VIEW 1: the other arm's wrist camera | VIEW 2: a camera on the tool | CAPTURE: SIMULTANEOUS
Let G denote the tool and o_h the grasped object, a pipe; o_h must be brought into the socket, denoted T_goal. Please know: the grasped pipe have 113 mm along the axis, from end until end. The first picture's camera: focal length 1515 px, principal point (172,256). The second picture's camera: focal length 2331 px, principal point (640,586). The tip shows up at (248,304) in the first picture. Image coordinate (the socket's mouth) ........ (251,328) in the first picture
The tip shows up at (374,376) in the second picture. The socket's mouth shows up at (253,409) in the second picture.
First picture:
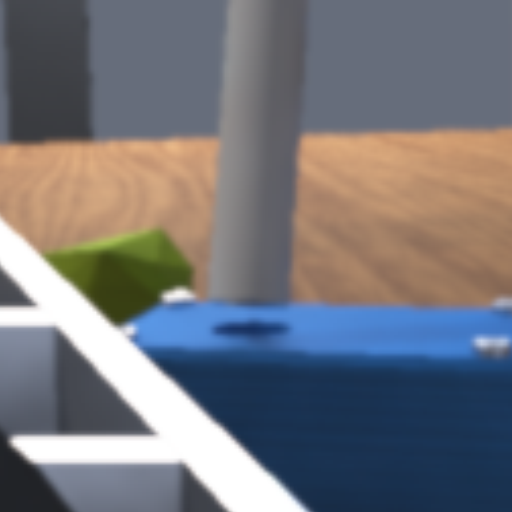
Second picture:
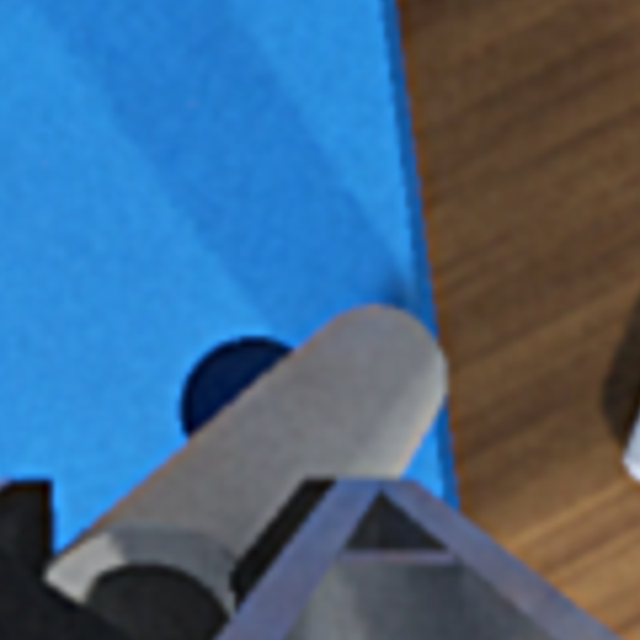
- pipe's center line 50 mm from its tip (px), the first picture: (266,33)
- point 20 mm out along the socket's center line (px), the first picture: (248,223)
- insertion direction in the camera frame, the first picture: [0.03, 0.99, 0.14]
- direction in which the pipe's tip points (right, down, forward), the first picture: [-0.07, 0.99, -0.11]
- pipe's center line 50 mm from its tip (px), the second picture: (306,458)
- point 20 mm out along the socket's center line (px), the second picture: (277,437)
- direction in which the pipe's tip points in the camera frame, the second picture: [0.00, -0.22, 0.98]
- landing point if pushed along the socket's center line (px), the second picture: (363,368)
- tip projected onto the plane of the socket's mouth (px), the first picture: (249,342)
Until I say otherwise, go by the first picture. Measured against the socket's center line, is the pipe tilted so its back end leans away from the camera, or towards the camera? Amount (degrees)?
away, 15°
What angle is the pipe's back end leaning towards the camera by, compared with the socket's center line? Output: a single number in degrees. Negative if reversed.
-15
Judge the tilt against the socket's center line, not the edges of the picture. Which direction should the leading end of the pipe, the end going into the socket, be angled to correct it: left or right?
right
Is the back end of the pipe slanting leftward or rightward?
It slants rightward.
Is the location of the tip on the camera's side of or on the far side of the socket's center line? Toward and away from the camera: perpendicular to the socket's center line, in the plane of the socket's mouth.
camera's side
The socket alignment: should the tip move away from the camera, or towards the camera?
away
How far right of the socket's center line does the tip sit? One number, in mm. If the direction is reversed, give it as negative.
-0.4
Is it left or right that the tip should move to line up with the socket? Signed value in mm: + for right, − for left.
0.4
